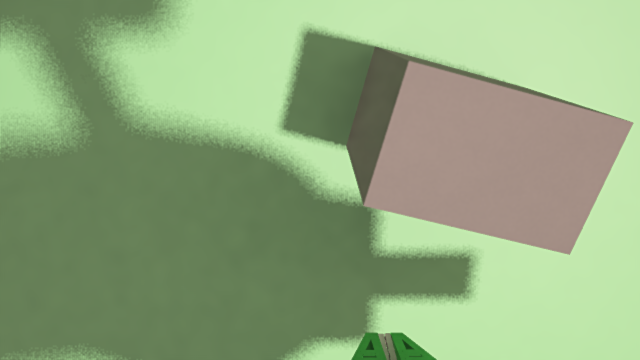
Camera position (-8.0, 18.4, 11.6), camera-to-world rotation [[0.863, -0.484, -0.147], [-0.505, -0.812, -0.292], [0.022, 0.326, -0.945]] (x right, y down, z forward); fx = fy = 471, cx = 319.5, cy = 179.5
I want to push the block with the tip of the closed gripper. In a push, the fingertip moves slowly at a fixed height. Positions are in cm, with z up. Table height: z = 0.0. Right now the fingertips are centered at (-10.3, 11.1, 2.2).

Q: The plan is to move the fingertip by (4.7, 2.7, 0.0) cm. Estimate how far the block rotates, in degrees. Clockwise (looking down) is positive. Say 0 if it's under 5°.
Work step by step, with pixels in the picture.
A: The push goes from (383, 340) to (520, 153).
In the picture, it goes mostly up.
The center of mass is at (459, 136).
The push's line passes right of the center of mass.
Pushing up, right of the center of mass, turns it counterclockwise.
Answer: -23
